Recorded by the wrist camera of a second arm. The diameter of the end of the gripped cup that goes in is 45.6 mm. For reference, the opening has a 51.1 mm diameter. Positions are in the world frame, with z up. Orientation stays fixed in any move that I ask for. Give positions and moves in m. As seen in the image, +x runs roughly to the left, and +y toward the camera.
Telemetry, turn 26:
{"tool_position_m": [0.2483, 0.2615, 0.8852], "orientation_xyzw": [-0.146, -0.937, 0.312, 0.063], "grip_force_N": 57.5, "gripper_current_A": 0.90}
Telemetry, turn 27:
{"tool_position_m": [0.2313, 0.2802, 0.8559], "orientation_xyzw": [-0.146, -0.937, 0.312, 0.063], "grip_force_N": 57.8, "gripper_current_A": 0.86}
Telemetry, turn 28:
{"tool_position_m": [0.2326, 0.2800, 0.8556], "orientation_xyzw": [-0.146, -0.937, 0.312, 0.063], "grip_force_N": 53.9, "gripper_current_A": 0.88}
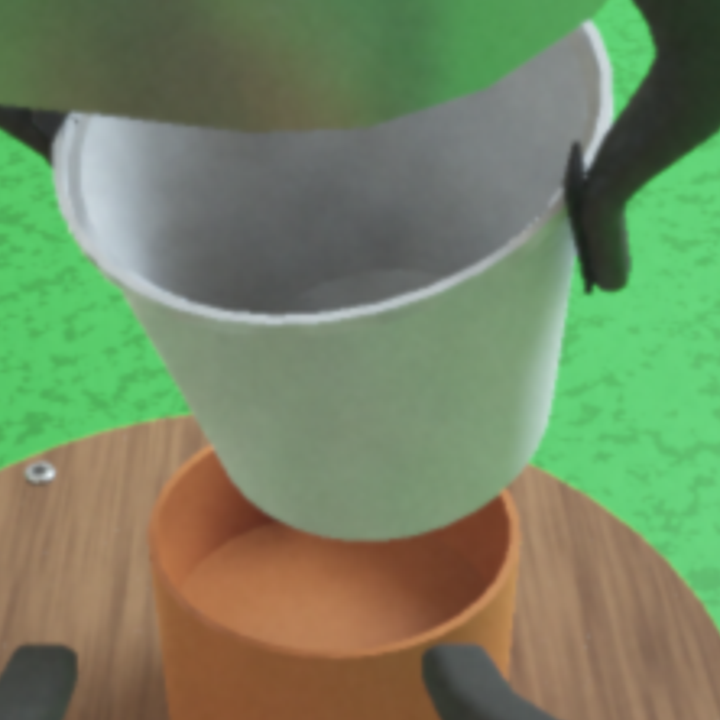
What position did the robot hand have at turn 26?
[0.2483, 0.2615, 0.8852]
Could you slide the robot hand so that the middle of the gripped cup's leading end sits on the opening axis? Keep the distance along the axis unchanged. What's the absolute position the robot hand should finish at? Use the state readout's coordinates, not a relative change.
[0.2391, 0.2800, 0.8556]
